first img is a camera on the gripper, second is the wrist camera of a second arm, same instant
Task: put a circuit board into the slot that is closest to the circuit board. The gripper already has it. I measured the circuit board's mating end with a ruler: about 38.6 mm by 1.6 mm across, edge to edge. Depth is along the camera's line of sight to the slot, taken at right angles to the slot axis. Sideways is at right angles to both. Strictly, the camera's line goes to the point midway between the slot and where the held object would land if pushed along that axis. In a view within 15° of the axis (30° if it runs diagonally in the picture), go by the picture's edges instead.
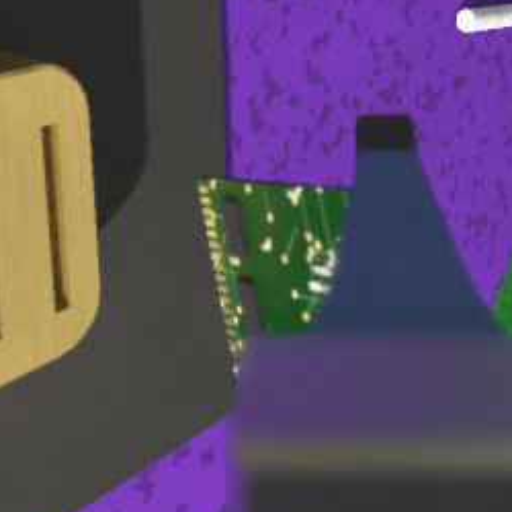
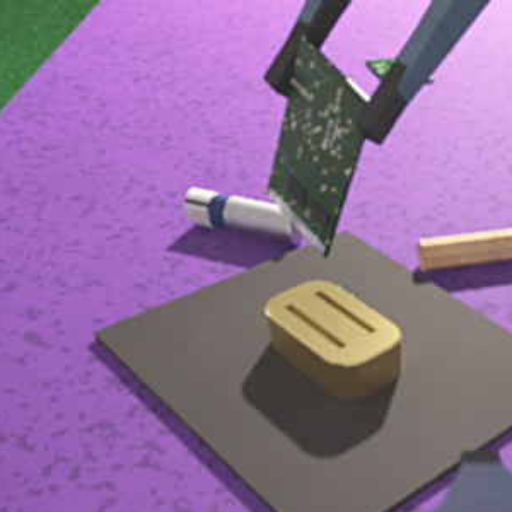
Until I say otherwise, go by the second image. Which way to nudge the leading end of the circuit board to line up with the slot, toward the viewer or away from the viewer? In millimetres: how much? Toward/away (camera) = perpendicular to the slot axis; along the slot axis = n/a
1.0 mm away
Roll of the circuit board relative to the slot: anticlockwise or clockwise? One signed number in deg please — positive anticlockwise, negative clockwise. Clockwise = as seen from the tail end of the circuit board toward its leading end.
0
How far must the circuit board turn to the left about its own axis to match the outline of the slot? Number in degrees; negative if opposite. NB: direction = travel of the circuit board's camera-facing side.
0
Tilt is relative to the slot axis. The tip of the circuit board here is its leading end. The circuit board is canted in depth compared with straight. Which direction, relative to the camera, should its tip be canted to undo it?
Toward the camera
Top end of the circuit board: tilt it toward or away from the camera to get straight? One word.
away
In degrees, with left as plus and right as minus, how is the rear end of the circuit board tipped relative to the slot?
-21°
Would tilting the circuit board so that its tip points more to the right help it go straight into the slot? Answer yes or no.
yes
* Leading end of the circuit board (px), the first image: (220, 282)
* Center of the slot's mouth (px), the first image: (56, 219)
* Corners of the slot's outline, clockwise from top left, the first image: (41, 127), (57, 122), (70, 307), (55, 314)
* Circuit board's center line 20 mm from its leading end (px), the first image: (275, 297)
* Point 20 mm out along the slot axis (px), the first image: (118, 246)
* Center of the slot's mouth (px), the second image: (314, 325)
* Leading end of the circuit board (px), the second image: (296, 225)
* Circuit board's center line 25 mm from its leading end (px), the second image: (312, 164)
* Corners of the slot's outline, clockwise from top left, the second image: (283, 306), (290, 303), (347, 345), (340, 349)
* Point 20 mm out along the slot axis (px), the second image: (309, 284)
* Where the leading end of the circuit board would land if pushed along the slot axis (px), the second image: (311, 327)
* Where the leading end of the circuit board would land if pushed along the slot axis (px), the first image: (64, 216)
